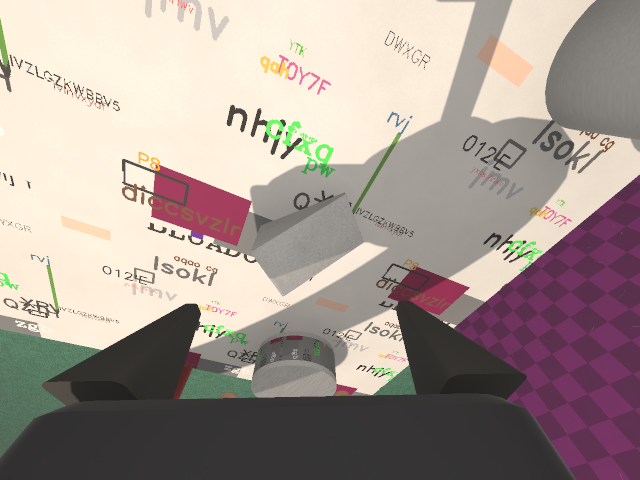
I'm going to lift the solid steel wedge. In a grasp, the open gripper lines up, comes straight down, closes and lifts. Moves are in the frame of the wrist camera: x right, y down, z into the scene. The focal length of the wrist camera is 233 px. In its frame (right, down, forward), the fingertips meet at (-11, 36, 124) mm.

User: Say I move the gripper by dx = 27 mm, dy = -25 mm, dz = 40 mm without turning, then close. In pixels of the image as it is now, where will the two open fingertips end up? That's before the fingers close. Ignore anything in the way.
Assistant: (266, 256) and (416, 255)

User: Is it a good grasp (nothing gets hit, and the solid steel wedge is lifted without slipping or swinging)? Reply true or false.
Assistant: false
